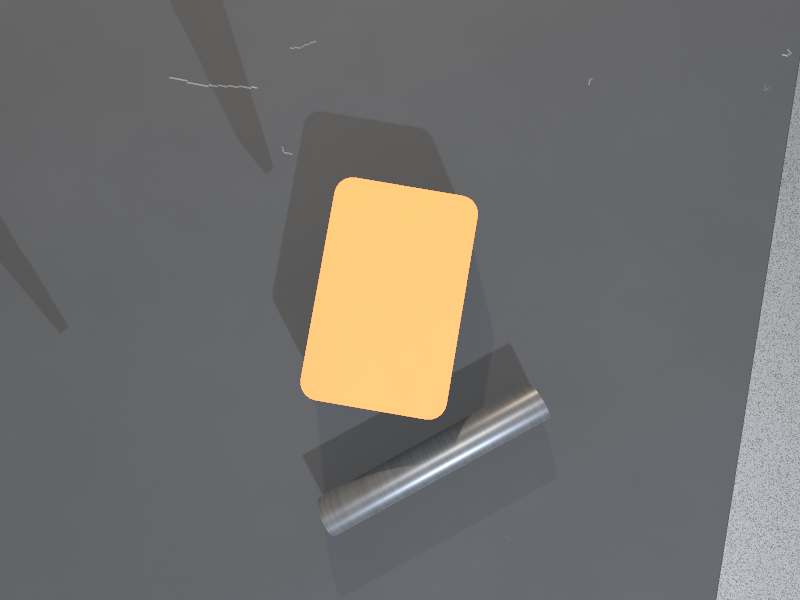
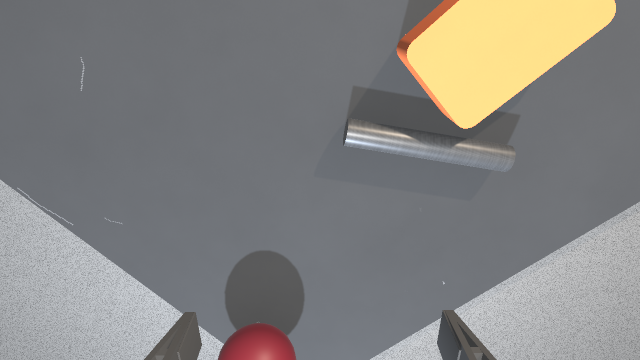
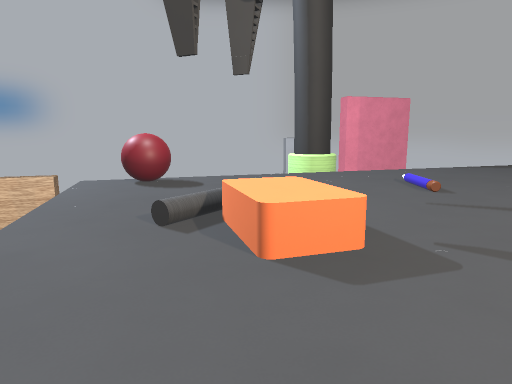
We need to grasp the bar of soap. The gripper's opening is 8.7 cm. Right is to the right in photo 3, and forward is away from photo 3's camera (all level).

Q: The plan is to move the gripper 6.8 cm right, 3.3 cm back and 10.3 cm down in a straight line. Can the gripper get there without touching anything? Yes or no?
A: No
